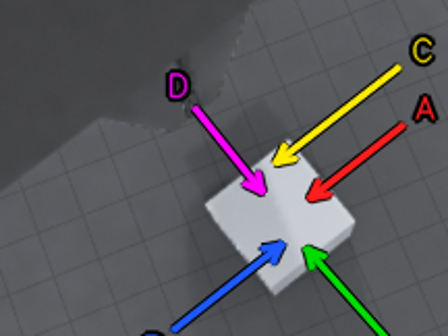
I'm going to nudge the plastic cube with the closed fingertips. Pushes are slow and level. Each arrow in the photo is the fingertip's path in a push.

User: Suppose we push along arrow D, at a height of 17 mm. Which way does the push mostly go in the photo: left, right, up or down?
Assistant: down

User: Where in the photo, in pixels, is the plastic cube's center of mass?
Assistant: (281, 220)

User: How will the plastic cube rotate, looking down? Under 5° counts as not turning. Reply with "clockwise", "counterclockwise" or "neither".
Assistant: neither
